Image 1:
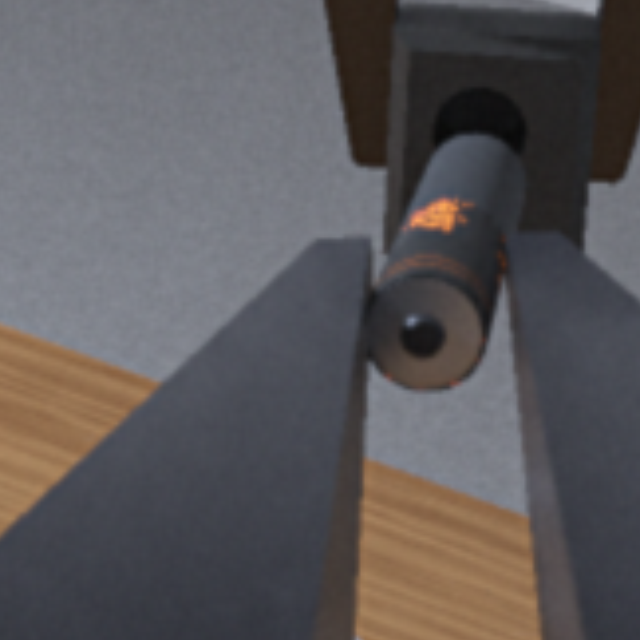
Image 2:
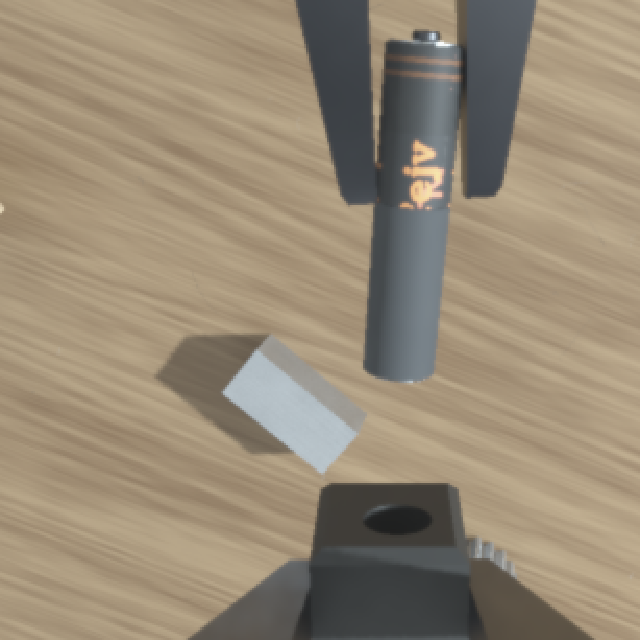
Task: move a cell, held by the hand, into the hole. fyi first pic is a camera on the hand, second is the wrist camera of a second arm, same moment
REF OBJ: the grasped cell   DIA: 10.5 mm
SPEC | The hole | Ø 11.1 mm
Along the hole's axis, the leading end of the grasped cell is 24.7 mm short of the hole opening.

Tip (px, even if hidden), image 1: (476, 182)
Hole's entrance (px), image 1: (479, 133)
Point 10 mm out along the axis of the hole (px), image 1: (478, 156)
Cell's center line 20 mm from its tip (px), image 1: (455, 242)
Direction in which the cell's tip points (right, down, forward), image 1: [0.12, -0.27, 0.96]
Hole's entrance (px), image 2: (397, 519)
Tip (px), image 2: (398, 372)
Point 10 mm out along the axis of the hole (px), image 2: (397, 461)
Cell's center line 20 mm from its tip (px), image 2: (409, 233)
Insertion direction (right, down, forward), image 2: [0.00, 0.91, 0.42]
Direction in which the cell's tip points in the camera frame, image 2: [-0.08, 0.90, 0.42]
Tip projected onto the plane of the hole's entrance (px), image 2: (398, 523)
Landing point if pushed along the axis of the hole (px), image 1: (479, 121)

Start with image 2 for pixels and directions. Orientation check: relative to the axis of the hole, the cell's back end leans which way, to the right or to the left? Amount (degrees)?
4.6 degrees right

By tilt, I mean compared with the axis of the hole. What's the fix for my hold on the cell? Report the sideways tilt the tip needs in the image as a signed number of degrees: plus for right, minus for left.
4.6°

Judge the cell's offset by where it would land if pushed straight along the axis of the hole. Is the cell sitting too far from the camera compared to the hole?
No
